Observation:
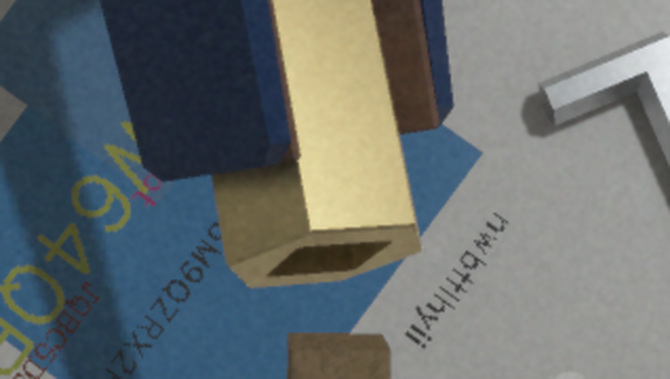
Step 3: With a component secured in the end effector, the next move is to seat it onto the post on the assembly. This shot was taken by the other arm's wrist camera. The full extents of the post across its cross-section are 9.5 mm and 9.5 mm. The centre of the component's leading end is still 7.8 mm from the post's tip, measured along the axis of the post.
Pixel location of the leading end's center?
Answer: (327, 259)
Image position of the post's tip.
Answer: (337, 341)
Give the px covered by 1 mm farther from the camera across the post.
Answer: 1.8
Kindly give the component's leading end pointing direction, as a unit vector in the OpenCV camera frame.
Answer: [0.17, 0.97, -0.18]
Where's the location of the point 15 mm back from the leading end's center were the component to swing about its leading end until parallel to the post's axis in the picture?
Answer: (330, 100)
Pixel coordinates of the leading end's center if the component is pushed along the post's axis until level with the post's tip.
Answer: (326, 339)
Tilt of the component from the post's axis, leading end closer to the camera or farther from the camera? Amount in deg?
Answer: 21° closer
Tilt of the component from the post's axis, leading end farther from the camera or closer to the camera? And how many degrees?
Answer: 21° closer
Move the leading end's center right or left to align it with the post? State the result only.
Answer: right
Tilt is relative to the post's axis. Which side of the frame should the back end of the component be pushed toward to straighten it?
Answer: Right
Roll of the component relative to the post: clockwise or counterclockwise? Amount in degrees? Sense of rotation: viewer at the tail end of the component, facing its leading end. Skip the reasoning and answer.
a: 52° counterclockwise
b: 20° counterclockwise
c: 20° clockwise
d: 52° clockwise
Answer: b
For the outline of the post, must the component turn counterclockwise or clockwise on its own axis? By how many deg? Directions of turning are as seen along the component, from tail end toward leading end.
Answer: 20° clockwise
